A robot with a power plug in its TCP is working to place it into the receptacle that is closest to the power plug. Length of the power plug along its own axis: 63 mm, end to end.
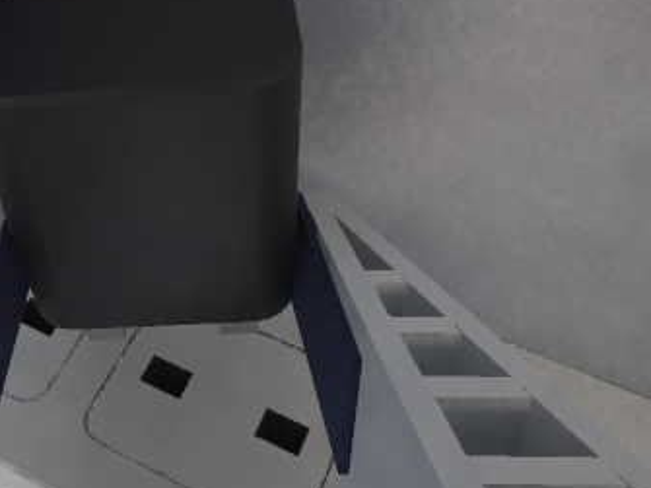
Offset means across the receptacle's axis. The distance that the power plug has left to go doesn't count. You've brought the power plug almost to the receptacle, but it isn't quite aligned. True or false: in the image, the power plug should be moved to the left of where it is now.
False
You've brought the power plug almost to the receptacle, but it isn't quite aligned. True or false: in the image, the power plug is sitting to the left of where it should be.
True
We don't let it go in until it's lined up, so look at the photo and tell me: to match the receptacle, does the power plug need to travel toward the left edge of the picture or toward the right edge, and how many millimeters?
Toward the right edge, 9 mm
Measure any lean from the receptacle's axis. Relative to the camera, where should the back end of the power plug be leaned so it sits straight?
Toward the camera
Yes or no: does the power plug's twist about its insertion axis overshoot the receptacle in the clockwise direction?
No
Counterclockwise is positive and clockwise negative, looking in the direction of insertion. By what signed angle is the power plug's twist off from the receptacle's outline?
+27.3°
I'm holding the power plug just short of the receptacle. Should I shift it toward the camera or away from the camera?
I should shift it toward the camera.
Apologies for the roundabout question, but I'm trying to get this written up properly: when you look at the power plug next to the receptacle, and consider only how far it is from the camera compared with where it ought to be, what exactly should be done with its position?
Move it closer to the camera
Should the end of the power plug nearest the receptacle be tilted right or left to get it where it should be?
left
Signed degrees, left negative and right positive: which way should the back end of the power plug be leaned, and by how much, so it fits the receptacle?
+5.7°
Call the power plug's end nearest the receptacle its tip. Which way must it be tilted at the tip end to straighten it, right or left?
left
